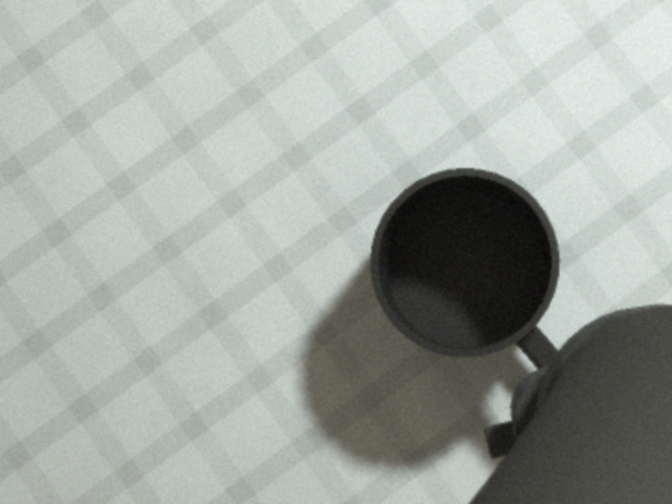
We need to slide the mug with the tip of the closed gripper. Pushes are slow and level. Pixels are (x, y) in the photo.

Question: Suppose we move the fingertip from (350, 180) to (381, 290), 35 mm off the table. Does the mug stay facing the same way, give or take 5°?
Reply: No.
